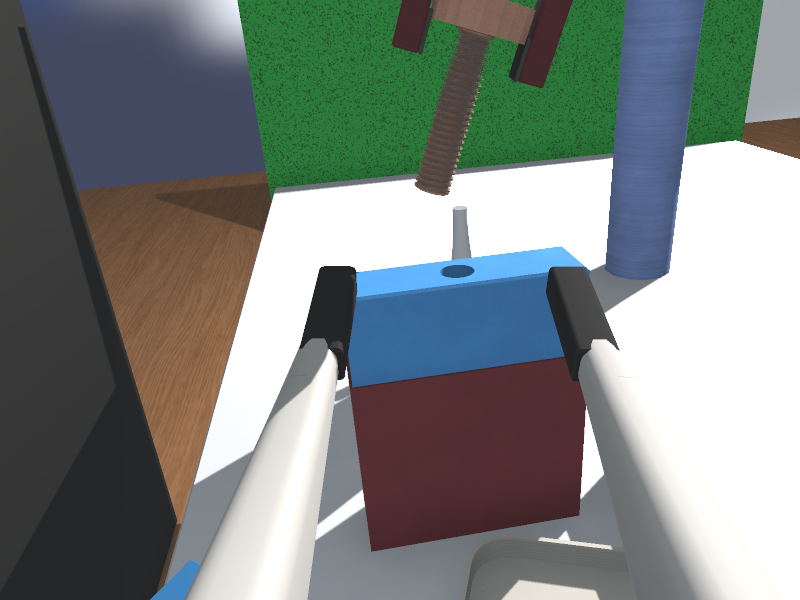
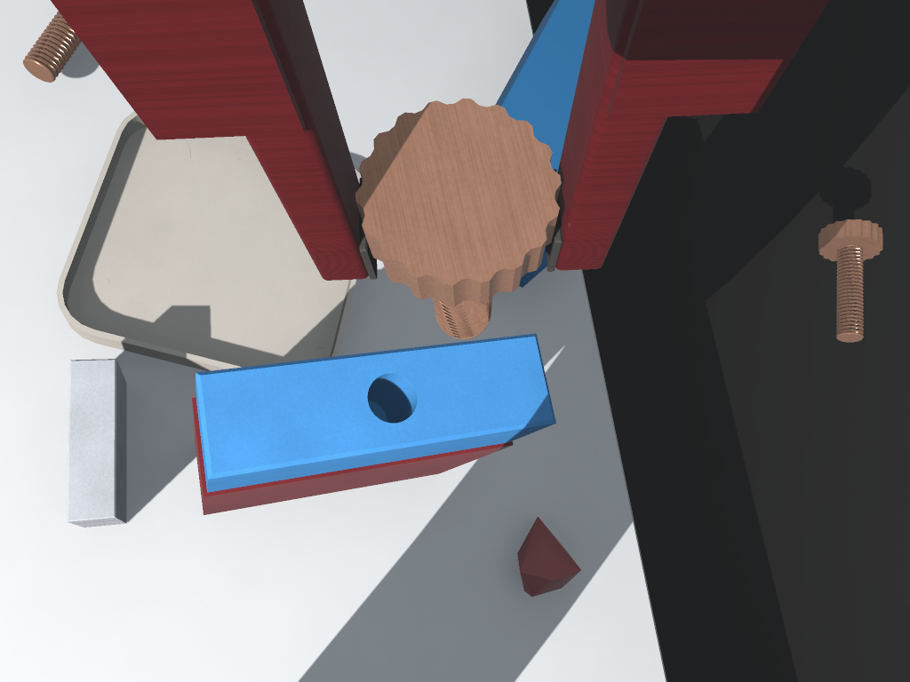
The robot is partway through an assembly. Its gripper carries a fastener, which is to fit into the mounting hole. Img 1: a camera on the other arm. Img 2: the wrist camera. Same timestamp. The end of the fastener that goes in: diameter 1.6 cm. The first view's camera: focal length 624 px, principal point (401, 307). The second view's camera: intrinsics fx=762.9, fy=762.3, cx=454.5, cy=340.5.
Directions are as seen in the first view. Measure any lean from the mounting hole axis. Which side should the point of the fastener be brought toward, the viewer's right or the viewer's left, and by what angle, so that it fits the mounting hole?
The viewer's right, 19°
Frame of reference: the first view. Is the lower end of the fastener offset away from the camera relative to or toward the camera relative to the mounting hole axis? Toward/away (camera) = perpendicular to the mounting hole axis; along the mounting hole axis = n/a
Toward
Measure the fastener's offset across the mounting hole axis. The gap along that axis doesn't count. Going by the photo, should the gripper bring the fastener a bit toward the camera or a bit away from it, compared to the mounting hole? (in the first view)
A bit away from the camera, 15.7 mm.
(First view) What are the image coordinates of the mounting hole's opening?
(457, 271)
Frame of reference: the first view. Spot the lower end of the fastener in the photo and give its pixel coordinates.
(431, 189)
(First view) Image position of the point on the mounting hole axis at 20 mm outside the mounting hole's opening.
(455, 231)
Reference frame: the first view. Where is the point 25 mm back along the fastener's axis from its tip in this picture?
(448, 131)
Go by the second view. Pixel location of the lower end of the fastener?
(463, 313)
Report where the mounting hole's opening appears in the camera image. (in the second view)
(392, 397)
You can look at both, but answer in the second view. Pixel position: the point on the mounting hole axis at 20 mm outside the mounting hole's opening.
(407, 384)
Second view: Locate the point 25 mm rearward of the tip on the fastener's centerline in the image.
(462, 283)
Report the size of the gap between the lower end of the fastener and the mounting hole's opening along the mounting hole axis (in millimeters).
44.6
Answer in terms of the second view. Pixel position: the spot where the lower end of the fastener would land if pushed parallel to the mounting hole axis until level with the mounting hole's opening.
(422, 353)
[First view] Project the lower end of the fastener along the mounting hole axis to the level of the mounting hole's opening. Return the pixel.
(436, 285)
